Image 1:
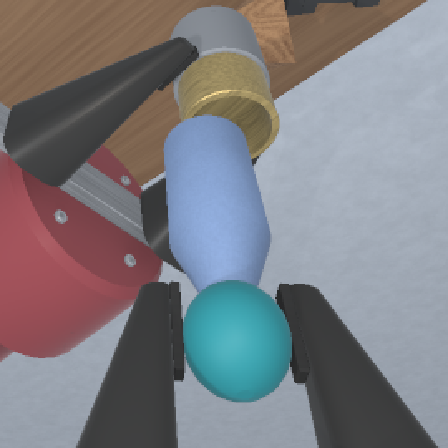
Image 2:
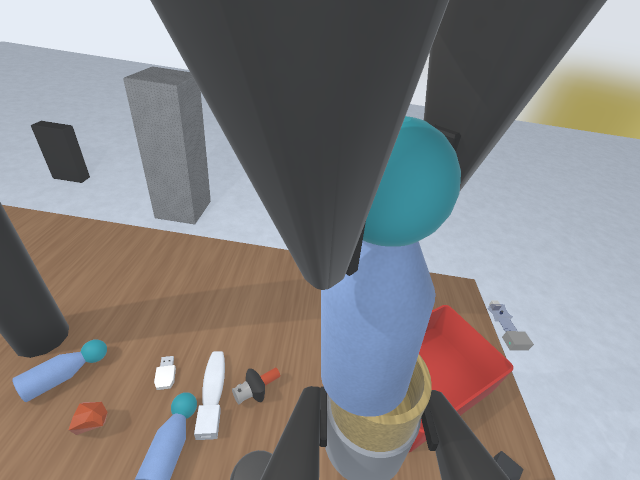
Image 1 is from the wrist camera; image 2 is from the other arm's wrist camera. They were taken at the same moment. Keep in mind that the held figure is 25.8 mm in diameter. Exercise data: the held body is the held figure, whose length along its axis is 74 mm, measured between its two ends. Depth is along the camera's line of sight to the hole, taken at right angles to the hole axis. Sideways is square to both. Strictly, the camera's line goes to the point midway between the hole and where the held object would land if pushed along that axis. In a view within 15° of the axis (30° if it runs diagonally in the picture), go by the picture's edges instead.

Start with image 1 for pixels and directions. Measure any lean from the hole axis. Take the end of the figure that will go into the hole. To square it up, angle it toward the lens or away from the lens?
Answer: Toward the lens
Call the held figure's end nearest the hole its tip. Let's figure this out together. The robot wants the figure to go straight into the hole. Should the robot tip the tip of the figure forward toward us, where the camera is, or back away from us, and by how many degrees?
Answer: Forward toward us, 2 degrees.
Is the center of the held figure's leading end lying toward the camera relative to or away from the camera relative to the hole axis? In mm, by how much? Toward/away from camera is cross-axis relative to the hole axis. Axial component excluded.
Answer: toward, 3 mm
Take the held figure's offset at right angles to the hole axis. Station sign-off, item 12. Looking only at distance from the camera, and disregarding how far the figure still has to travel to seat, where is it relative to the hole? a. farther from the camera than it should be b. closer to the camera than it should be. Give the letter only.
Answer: b
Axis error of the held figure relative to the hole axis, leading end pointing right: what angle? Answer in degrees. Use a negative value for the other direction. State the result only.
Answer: -1
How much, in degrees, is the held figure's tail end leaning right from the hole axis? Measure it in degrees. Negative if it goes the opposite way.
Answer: +1
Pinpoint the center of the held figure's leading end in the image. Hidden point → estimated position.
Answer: (204, 147)
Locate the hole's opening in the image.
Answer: (230, 129)
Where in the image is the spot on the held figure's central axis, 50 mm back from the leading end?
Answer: (227, 287)
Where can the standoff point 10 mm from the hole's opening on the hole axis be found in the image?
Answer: (234, 150)
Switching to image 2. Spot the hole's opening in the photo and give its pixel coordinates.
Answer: (381, 372)
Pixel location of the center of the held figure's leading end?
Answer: (363, 373)
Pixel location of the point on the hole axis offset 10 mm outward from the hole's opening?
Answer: (386, 356)
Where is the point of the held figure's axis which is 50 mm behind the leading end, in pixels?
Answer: (383, 238)
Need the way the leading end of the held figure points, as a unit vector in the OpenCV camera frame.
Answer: [0.01, 0.79, 0.61]
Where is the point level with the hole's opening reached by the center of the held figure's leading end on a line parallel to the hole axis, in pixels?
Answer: (360, 389)
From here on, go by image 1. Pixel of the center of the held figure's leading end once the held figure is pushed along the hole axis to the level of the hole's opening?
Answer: (201, 127)
